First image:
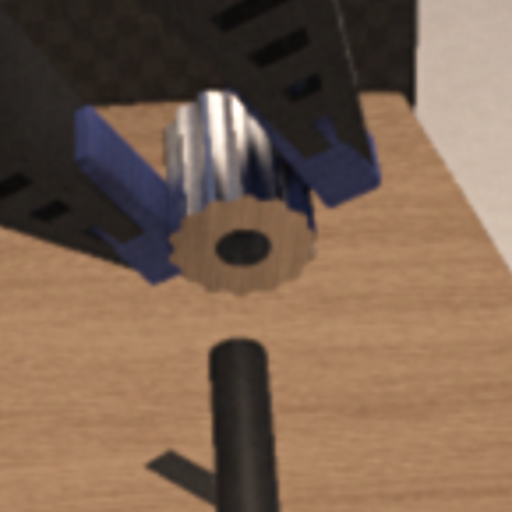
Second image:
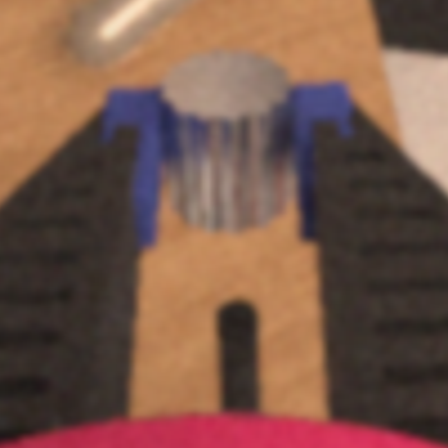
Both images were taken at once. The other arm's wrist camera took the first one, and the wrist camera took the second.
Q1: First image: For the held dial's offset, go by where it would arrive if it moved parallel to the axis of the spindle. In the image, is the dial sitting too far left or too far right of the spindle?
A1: Right

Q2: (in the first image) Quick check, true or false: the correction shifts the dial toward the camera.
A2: True

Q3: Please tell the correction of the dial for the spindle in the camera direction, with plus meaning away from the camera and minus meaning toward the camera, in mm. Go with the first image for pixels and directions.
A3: -3 mm
